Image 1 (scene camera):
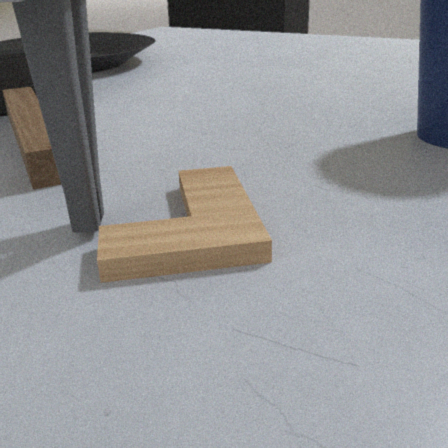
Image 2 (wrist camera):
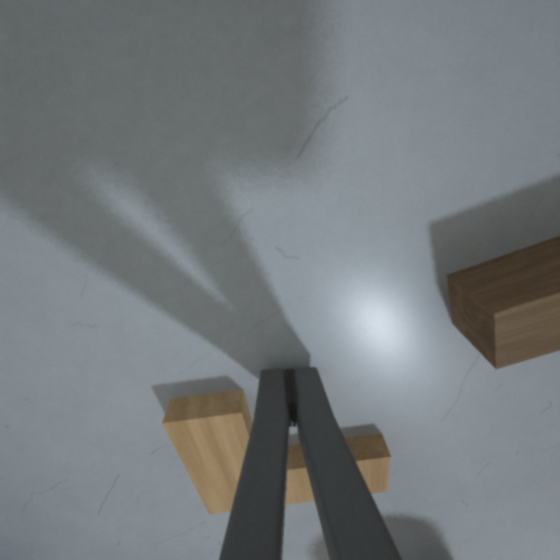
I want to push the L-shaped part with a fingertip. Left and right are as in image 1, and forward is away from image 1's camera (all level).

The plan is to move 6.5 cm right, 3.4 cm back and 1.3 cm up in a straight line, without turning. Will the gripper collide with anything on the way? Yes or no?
Yes
